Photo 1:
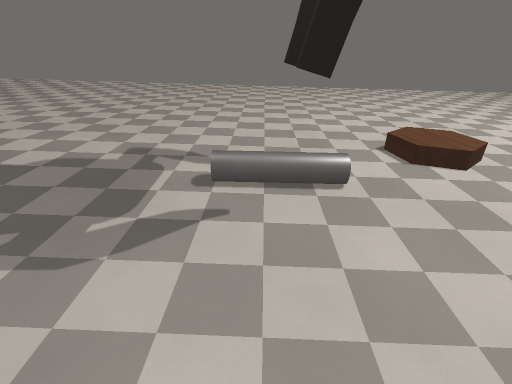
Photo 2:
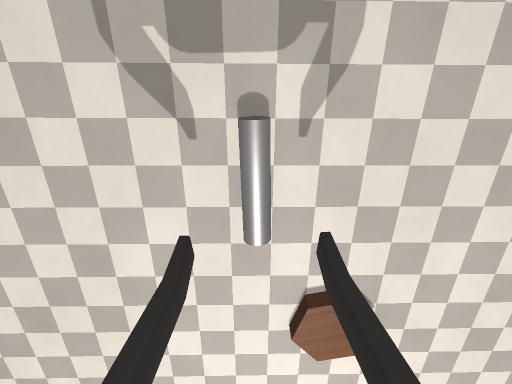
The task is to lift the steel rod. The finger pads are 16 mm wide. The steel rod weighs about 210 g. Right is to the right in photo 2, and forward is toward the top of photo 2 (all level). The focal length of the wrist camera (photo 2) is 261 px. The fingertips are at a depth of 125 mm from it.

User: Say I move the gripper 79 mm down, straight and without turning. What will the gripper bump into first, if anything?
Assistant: The table

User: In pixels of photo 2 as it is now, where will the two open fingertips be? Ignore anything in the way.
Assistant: (214, 186) and (293, 184)

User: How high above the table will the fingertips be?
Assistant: -10 mm

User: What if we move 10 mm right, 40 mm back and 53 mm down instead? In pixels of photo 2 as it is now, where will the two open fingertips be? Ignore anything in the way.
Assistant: (226, 250) and (308, 248)
